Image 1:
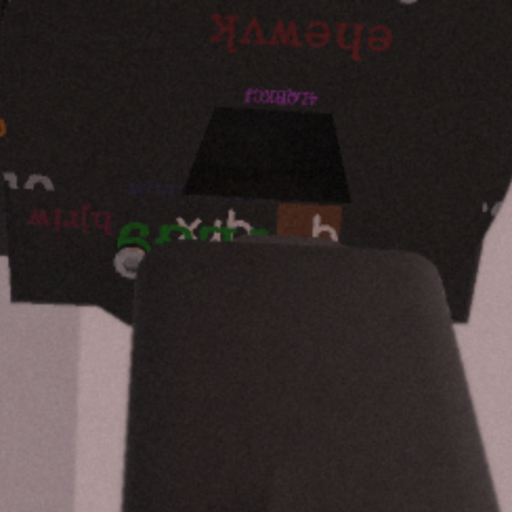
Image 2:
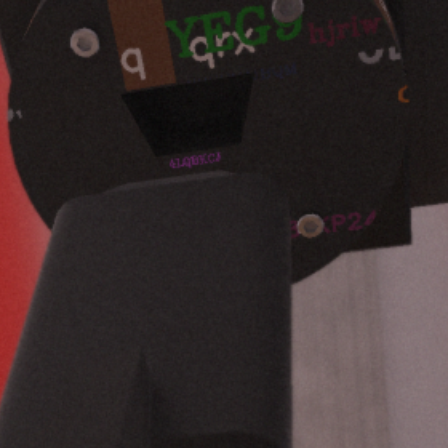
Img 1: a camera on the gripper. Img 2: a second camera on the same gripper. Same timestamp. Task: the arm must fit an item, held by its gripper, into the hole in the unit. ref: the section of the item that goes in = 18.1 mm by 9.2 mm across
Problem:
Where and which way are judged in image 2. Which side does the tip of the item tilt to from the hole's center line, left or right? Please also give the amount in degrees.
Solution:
0 degrees
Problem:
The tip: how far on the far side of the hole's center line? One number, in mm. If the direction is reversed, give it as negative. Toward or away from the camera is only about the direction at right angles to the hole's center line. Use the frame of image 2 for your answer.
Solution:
-0.1
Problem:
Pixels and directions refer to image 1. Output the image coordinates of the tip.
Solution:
(284, 264)
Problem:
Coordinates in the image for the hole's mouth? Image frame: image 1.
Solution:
(270, 155)
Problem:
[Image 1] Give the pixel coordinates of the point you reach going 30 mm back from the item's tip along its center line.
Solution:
(300, 435)
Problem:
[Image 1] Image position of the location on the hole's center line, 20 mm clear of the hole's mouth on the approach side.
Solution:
(277, 239)
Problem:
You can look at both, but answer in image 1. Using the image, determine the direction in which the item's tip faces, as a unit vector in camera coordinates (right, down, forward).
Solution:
[-0.05, -0.68, 0.73]
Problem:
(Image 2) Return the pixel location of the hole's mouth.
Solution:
(192, 117)
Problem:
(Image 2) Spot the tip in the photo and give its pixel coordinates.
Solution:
(176, 199)
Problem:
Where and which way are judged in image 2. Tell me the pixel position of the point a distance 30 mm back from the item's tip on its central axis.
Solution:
(157, 330)
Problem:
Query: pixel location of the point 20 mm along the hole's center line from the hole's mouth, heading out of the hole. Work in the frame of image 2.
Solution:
(183, 182)
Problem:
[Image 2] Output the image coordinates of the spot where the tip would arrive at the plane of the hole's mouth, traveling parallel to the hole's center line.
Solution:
(188, 116)
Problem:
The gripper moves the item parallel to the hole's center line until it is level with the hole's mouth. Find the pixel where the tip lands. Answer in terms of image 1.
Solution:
(274, 158)
